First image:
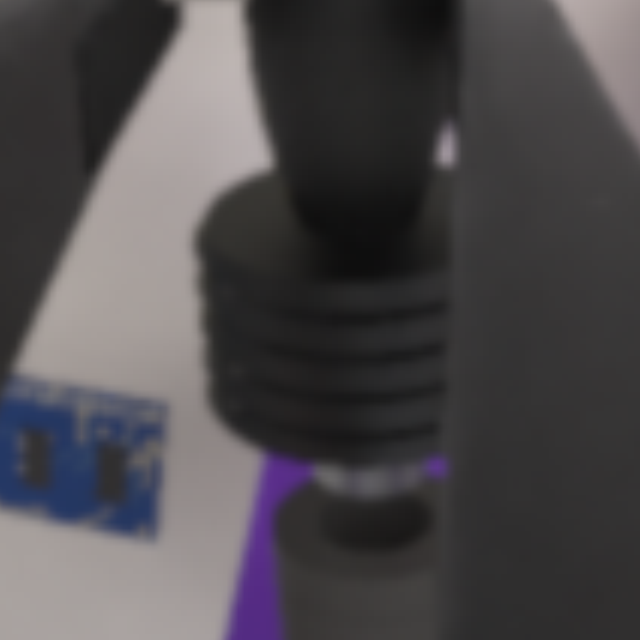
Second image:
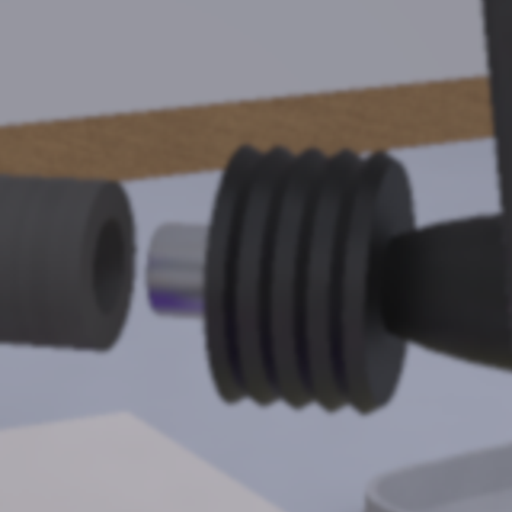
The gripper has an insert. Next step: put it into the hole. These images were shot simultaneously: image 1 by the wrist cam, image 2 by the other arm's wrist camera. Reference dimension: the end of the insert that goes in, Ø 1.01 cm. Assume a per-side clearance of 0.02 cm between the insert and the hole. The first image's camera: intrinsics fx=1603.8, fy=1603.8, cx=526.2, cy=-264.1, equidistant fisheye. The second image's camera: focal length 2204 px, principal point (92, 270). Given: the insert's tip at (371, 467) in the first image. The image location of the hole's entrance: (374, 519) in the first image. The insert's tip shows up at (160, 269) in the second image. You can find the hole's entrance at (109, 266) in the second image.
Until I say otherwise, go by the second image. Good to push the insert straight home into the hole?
Yes. It's lined up and straight, so push it straight in.
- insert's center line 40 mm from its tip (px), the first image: (351, 41)
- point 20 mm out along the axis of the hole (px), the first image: (363, 328)
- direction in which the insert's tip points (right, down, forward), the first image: [0.01, 0.99, 0.14]
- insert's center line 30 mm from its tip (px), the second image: (439, 287)
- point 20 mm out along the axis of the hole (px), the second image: (289, 277)
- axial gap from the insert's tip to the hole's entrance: 0.58 cm
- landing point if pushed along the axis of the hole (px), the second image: (109, 266)
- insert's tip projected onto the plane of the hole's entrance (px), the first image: (374, 519)
